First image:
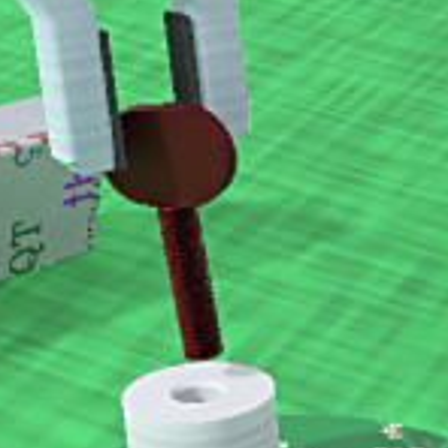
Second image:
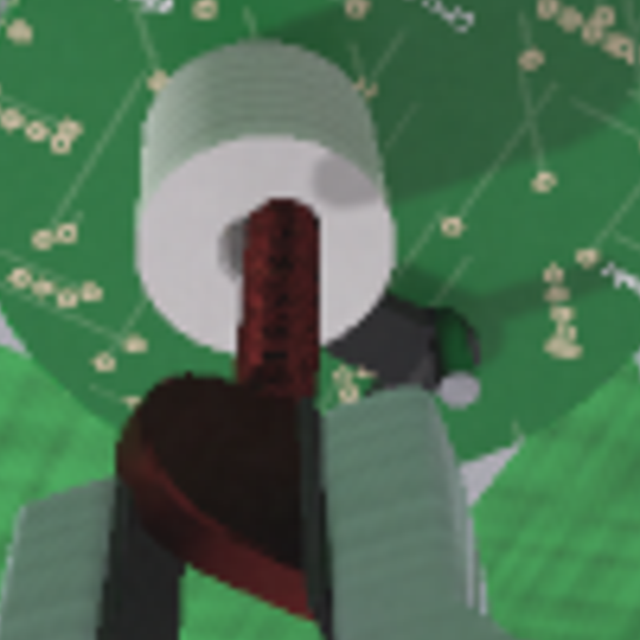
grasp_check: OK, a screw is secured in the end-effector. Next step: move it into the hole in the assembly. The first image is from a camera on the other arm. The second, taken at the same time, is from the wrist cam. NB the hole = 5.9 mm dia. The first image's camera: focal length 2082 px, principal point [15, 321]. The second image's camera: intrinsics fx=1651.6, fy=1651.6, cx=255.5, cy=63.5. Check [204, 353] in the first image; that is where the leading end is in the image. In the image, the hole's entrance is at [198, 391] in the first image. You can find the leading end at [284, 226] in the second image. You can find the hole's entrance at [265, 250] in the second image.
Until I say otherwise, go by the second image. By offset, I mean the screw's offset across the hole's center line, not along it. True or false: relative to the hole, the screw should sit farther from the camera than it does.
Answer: True

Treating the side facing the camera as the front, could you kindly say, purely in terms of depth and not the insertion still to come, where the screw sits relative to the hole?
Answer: In front of it

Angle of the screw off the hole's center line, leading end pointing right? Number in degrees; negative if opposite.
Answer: 4.6

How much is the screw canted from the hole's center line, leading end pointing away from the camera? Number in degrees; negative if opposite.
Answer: -1.5

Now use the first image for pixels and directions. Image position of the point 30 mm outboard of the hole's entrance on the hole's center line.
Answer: [173, 150]

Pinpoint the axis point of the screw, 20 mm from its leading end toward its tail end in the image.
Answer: [175, 199]

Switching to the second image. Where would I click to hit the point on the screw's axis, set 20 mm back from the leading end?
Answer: [273, 424]

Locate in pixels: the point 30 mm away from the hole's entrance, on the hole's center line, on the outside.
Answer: [287, 556]

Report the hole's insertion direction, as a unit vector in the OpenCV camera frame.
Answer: [-0.03, -0.44, 0.90]

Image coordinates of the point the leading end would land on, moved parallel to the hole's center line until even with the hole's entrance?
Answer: [281, 201]

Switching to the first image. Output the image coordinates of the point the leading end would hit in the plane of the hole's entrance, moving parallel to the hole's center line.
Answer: [206, 378]

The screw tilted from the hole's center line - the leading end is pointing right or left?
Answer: right

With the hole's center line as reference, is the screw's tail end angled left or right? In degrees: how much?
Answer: 4.5° left

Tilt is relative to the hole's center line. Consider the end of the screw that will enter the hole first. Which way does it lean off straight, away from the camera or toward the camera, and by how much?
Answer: Away from the camera, 1.7°

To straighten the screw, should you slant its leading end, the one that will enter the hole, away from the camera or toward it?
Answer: toward
